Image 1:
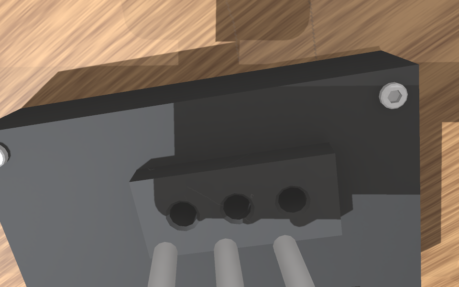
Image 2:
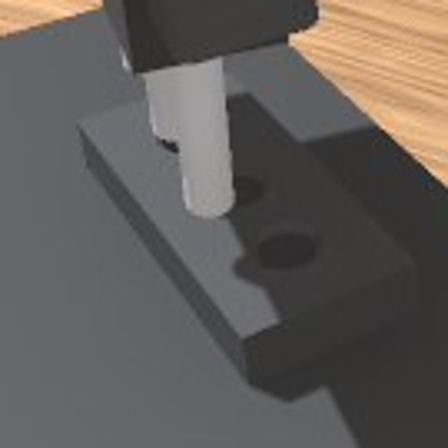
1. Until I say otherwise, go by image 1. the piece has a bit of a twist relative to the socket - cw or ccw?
cw
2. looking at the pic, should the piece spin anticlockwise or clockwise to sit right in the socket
anticlockwise
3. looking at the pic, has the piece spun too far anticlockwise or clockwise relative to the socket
clockwise
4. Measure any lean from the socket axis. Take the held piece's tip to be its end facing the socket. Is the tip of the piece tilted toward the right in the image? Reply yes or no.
no
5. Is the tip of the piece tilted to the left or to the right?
The tip is tilted to the left.
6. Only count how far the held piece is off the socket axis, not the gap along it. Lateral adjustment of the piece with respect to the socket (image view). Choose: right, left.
Right
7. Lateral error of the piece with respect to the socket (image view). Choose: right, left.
Left
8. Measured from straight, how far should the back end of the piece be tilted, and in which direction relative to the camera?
2°, away from the camera
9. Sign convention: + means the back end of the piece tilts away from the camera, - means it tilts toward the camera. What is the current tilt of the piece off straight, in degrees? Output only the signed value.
-2
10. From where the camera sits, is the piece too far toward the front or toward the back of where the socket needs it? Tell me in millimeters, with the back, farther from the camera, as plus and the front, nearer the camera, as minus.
+4.8 mm
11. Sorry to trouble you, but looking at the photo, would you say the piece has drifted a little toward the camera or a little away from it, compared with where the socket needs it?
away
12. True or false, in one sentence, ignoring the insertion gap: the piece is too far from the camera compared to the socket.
True, it is too far from the camera.
